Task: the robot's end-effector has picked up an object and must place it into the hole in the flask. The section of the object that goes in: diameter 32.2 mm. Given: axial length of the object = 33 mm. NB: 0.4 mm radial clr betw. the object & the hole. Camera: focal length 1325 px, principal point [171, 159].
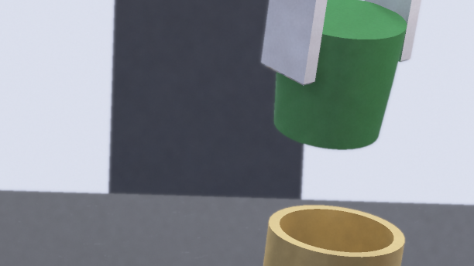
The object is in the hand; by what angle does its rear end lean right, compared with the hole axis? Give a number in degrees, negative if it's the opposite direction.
+1.2

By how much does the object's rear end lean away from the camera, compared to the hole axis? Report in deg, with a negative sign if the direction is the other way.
-7.0

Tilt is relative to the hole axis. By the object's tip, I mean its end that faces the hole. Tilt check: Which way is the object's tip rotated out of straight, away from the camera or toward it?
The tip is rotated 7.0° away from the camera.

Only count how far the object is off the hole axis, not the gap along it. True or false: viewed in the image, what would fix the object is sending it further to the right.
True
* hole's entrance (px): [336, 229]
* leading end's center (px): [326, 127]
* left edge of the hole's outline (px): [279, 221]
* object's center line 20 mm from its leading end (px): [336, 60]
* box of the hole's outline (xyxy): [279, 209, 393, 252]
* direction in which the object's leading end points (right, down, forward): [-0.09, 0.90, 0.43]
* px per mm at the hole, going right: 3.5
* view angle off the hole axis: 69.3 deg
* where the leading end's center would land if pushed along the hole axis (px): [312, 227]
